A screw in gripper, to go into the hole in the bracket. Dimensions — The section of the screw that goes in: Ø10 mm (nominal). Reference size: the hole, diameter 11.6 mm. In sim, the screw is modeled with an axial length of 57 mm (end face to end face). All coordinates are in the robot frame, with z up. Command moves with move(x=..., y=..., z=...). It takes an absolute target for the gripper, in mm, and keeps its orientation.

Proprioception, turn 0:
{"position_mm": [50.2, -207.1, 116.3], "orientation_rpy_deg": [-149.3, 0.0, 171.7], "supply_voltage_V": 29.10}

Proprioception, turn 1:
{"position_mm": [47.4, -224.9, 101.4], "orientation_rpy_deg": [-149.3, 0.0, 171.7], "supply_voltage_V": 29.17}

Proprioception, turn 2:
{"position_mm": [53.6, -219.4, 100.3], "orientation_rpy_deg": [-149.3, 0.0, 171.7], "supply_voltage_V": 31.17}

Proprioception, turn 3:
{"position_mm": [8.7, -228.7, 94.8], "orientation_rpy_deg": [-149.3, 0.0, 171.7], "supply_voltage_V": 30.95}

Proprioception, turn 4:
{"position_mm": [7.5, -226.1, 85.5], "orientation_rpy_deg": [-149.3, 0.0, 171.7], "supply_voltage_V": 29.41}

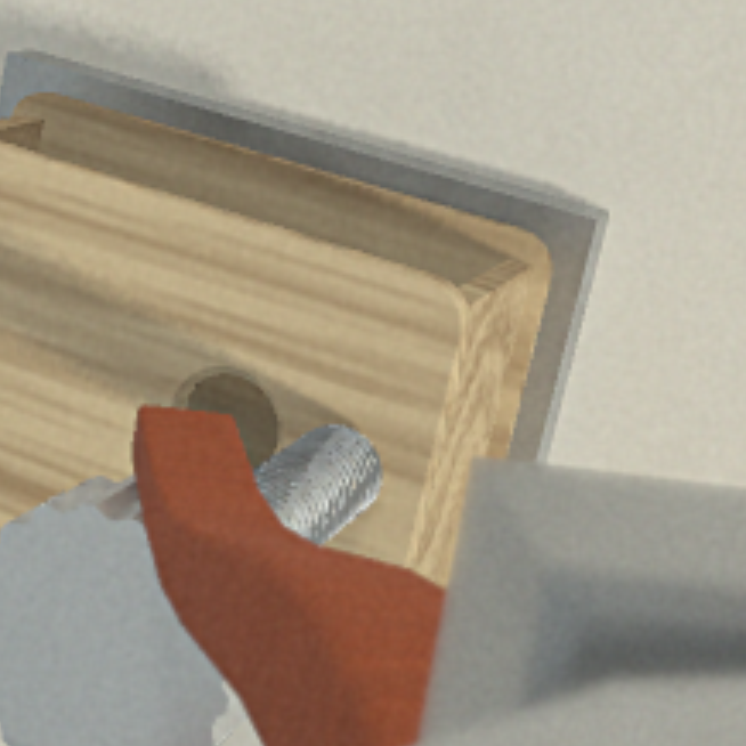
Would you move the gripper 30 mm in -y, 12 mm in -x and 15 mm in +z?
move(x=-4.5, y=-256.1, z=100.5)
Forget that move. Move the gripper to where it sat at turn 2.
move(x=53.6, y=-219.4, z=100.3)
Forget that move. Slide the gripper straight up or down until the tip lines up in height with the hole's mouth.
move(x=7.5, y=-226.1, z=83.7)
